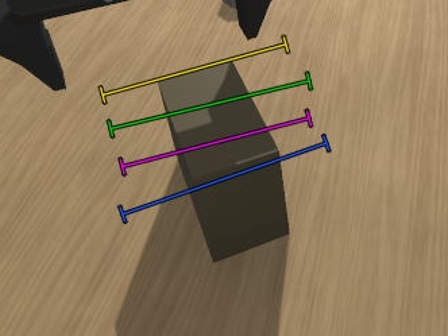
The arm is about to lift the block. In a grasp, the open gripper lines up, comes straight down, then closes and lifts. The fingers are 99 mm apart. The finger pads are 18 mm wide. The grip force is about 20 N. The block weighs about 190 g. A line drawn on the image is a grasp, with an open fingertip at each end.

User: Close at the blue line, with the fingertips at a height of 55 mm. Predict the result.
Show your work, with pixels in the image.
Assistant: Open fingertips: (122, 214) and (326, 143)
Way in: clear.
The fingers overlap it by 8 mm from their tips.
Width at the pads: 41 mm
Once gripped, the pads press on it head-on.
Weight: about 190 g
Center of mass: (222, 155), 38 mm horizontally from the middle of where it's gripped
The pads can hold that.
Answer: It's held firmly, and lifts cleanly.
